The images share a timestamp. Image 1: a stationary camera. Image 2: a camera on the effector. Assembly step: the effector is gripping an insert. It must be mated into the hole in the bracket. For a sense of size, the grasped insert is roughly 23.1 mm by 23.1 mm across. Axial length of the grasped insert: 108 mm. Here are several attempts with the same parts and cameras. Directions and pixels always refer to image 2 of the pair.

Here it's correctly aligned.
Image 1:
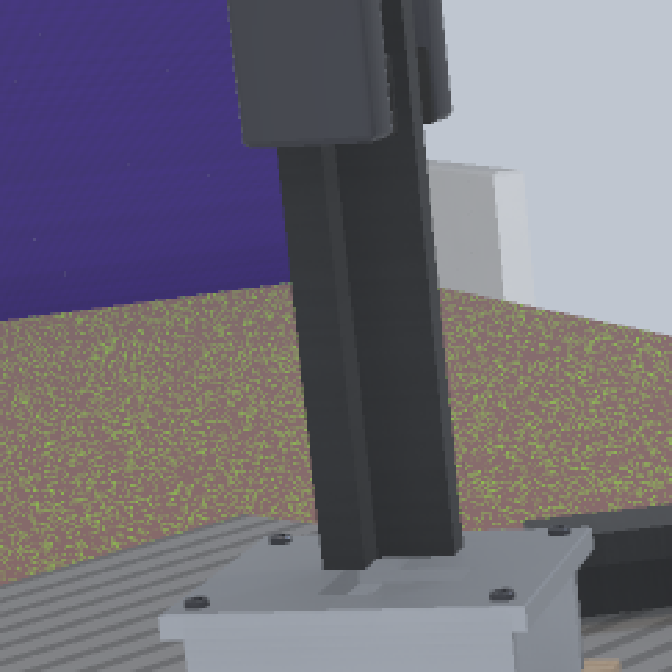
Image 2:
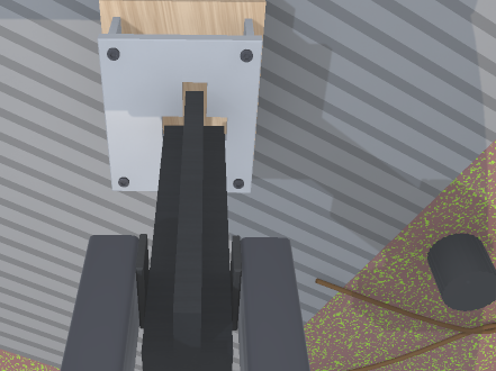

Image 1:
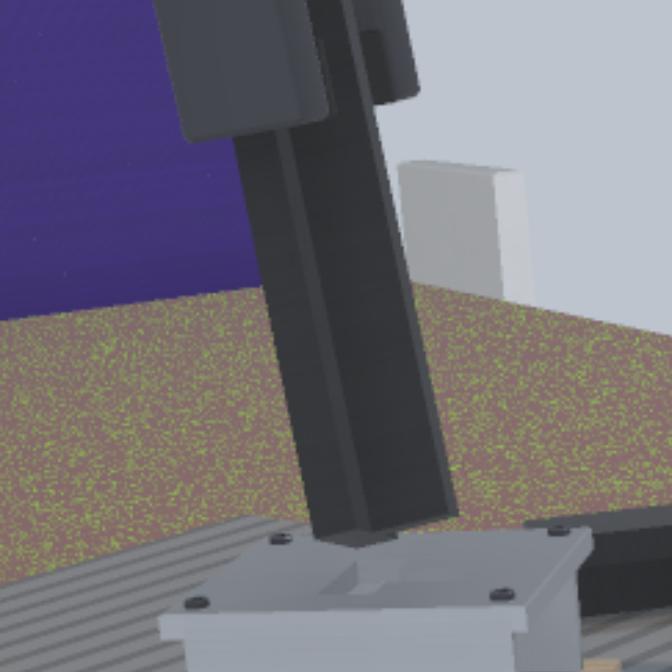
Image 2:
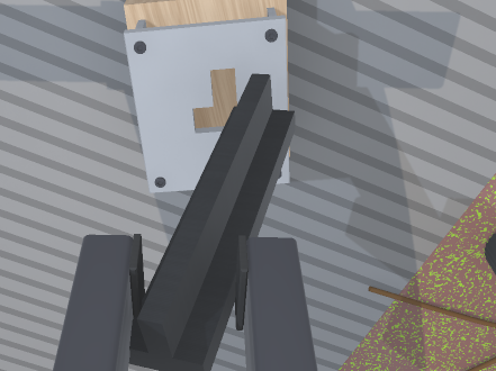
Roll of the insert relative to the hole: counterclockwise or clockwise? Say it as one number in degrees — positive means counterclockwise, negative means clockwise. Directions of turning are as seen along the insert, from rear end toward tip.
0
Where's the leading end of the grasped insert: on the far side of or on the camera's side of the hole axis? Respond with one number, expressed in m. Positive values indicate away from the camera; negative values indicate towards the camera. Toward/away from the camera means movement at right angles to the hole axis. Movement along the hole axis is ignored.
-0.003
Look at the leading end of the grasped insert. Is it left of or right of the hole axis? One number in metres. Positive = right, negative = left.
0.014
